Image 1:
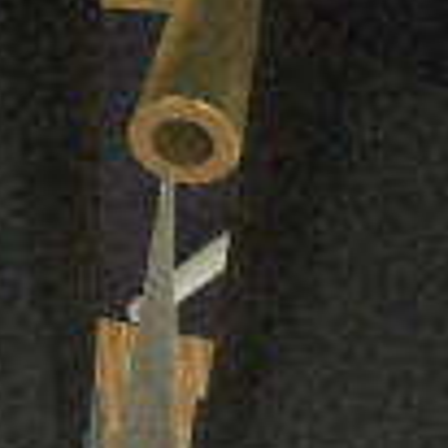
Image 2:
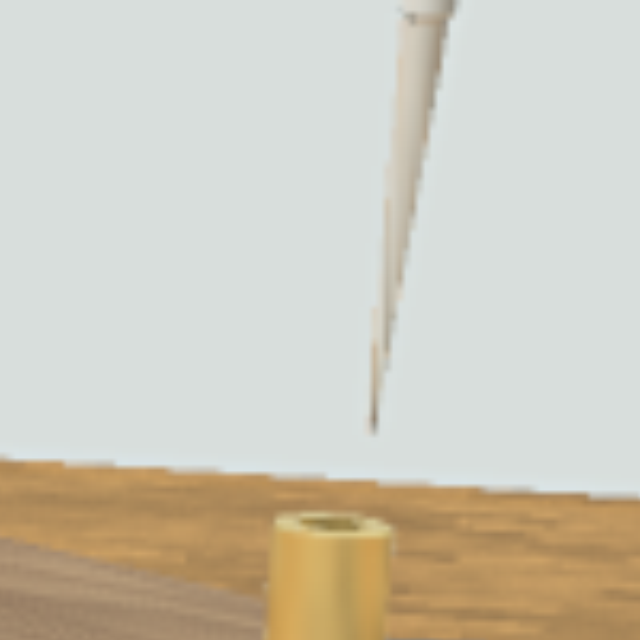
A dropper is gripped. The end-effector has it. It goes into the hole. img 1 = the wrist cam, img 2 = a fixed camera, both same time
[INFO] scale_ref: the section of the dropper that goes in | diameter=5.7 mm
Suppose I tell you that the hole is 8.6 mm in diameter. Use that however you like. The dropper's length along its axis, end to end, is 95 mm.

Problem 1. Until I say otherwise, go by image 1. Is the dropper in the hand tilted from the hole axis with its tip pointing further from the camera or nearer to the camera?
further
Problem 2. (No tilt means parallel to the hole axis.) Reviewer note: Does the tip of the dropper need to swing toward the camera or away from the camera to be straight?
The tip needs to swing 5° toward the camera.
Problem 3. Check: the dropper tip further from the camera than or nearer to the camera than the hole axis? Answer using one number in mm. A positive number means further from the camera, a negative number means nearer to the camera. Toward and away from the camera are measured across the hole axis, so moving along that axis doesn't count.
-3.7
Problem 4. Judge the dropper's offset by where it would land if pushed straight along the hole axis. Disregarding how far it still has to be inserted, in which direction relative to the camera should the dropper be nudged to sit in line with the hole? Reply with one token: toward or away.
away
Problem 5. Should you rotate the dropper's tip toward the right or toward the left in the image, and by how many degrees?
Toward the right, 6°
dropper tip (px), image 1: [169, 167]
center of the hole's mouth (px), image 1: [183, 143]
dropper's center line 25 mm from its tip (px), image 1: [160, 276]
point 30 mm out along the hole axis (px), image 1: [143, 272]
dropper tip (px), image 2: [369, 435]
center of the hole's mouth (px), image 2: [332, 524]
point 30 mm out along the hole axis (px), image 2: [348, 287]
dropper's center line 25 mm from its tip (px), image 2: [395, 242]
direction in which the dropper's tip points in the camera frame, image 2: [-0.06, 0.94, 0.34]
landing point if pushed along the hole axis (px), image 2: [362, 526]
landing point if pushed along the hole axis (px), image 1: [183, 122]
